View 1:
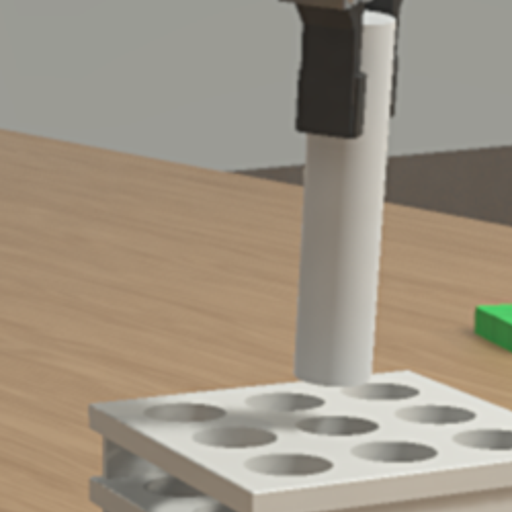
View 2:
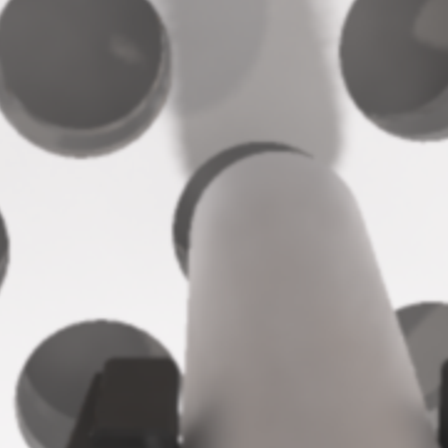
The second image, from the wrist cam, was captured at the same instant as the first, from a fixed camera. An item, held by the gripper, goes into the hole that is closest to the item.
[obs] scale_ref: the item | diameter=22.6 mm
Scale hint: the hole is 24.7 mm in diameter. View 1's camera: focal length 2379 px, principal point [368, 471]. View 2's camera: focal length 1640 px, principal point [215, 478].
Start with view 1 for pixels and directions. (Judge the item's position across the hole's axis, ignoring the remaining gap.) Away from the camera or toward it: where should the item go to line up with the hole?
Toward it
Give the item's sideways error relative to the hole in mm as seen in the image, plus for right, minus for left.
-1.7 mm
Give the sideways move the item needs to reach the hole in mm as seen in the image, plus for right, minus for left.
+1.7 mm
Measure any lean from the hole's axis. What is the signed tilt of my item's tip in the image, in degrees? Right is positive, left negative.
-2.5°
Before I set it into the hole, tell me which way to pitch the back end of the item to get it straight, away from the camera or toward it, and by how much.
Away from the camera by 5.5°
